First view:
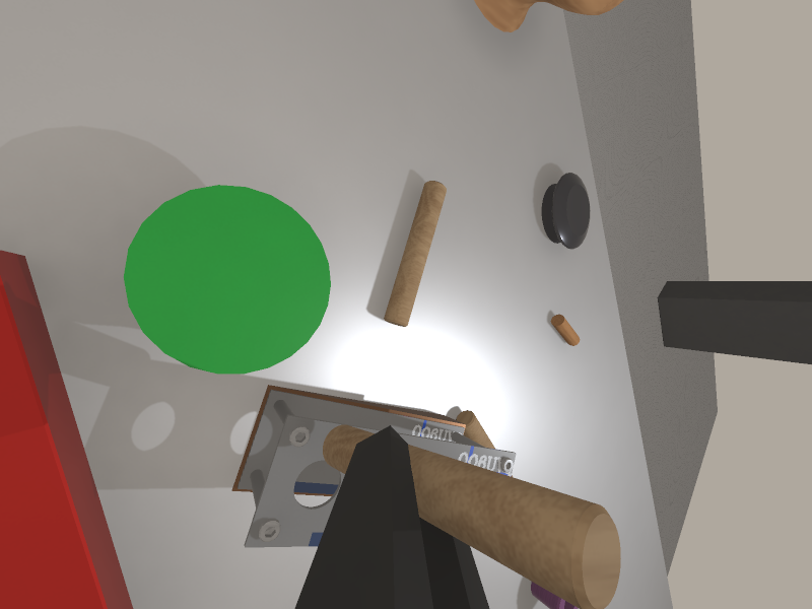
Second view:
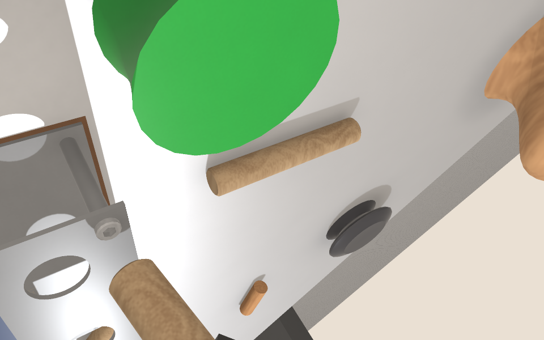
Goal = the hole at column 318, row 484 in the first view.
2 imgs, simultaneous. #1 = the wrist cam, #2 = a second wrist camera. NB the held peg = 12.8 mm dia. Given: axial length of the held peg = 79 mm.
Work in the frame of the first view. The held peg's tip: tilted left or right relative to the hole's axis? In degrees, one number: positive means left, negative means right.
+7.6

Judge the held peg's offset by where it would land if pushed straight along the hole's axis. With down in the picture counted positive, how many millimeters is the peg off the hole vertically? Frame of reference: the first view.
-15.1 mm

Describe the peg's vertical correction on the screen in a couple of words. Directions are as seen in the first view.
Move it down

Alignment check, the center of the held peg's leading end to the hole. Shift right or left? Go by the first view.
Left

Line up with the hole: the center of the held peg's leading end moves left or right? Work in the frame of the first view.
Left

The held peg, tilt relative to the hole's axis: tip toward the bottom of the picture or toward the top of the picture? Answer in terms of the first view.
Down

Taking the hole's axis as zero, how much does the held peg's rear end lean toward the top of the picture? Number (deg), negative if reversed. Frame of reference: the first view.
+7.7
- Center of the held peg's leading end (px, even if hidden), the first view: (340, 445)
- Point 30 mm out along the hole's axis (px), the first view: (349, 538)
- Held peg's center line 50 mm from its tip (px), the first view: (451, 493)
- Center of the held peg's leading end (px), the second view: (130, 275)
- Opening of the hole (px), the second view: (58, 278)
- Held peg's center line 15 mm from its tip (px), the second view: (162, 318)
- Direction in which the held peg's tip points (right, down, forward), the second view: [-0.67, -0.59, 0.45]
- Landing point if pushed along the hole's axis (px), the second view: (119, 252)
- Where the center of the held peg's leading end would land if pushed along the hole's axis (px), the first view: (332, 436)
